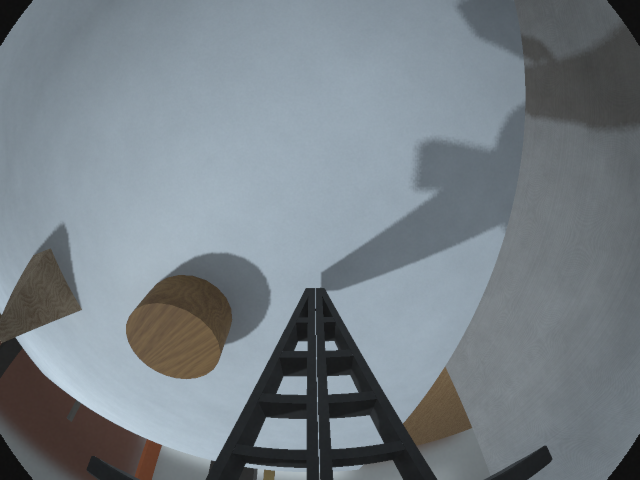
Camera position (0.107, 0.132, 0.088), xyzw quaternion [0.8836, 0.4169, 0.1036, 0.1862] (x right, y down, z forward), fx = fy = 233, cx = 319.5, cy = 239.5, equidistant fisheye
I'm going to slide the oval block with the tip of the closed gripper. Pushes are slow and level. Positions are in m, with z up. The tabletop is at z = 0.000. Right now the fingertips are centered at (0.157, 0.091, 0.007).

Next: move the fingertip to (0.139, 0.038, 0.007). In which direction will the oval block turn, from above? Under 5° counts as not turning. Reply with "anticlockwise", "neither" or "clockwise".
neither

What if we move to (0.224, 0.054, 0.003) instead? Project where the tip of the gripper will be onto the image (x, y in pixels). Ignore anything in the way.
(337, 377)

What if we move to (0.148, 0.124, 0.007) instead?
(364, 238)

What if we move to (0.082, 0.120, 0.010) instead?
(238, 108)

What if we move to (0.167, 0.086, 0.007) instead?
(321, 314)

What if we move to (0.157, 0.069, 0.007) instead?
(279, 319)
